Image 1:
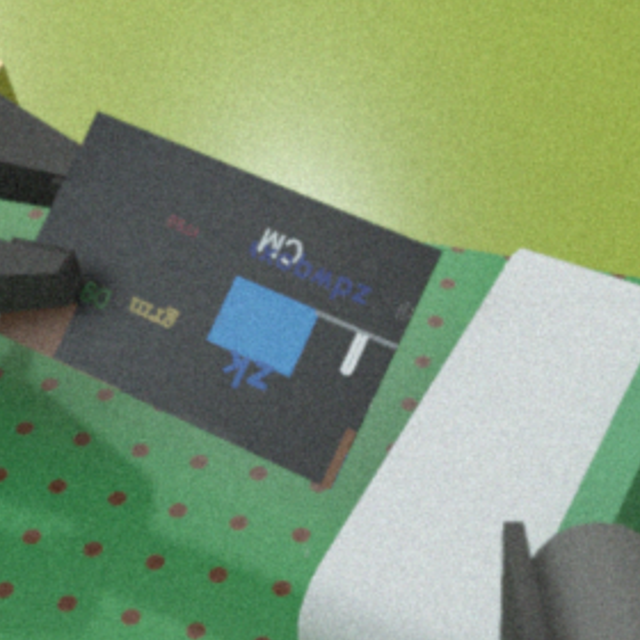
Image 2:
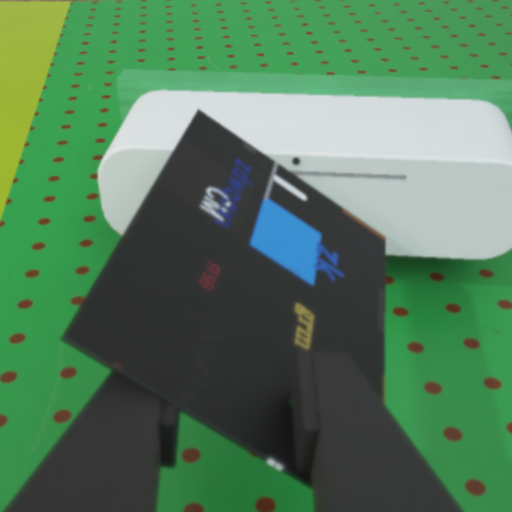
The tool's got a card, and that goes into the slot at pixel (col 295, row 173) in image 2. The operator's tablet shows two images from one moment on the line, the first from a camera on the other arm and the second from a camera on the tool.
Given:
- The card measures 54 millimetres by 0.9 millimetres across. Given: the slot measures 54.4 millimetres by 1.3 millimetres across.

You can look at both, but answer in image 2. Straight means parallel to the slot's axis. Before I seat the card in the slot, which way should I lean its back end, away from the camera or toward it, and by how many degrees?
Away from the camera, by 3 degrees.
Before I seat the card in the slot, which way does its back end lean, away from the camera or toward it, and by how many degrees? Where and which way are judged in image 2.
Toward the camera, by 3 degrees.
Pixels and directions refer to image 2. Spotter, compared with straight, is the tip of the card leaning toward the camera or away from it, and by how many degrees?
Away from the camera, 3°
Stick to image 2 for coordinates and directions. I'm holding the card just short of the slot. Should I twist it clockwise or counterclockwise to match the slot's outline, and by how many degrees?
Counterclockwise, 33 degrees.
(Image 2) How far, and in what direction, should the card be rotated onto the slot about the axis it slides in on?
33 degrees counterclockwise
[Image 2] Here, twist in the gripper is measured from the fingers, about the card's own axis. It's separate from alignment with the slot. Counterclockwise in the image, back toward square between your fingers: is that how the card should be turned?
Yes
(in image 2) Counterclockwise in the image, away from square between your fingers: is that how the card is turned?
No
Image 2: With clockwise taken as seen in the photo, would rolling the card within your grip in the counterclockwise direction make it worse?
No
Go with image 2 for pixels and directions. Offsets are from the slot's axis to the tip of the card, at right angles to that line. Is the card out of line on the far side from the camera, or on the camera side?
On the camera side, 4.7 mm.
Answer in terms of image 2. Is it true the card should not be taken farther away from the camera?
No
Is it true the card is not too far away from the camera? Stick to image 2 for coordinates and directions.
Yes
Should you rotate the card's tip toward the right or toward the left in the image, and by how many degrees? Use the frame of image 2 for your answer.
Toward the left, 3°
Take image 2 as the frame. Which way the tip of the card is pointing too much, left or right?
It points too much to the right.
